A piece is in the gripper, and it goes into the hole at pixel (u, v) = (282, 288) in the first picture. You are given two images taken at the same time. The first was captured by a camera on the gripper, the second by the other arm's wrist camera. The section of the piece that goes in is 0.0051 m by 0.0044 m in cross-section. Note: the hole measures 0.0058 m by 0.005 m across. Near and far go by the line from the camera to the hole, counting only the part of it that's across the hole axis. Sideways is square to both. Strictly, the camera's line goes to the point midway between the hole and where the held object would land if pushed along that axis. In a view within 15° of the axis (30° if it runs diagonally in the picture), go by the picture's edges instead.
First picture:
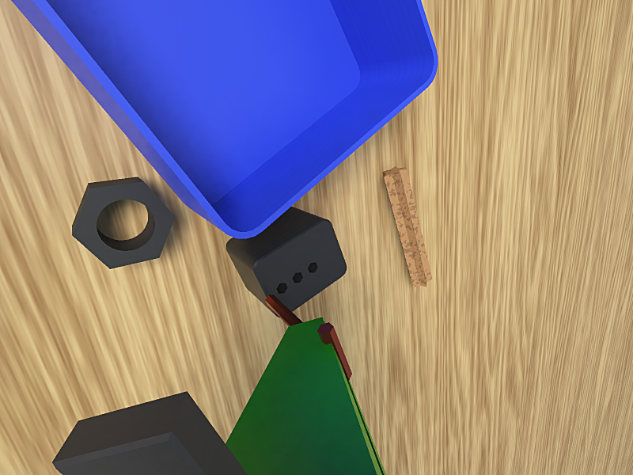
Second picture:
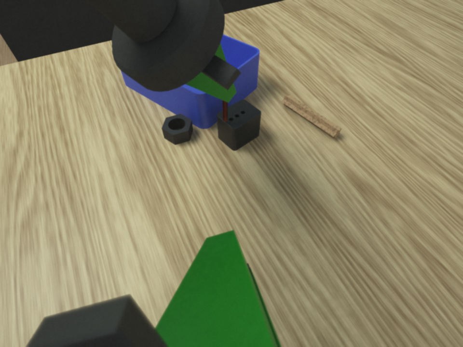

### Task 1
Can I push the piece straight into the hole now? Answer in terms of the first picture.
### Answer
Not yet. Shift the piece 7.0 mm toward the top of the picture and 3.4 mm away from the viewer. Then guide it straight in.
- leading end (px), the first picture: (270, 299)
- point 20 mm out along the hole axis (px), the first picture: (304, 305)
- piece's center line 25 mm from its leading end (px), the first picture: (297, 326)
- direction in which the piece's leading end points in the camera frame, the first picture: [-0.52, -0.29, 0.80]
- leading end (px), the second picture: (225, 120)
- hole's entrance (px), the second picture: (231, 119)
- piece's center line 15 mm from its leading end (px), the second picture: (225, 109)
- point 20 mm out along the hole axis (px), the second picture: (231, 105)
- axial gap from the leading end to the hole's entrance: 3.0 mm
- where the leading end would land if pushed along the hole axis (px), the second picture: (225, 122)
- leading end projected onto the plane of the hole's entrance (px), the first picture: (267, 296)
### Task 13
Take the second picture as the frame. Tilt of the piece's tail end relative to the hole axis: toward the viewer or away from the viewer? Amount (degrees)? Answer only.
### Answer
3° toward
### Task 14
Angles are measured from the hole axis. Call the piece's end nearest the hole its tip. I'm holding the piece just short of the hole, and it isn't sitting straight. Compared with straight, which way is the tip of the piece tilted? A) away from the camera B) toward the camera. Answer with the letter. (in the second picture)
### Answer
A
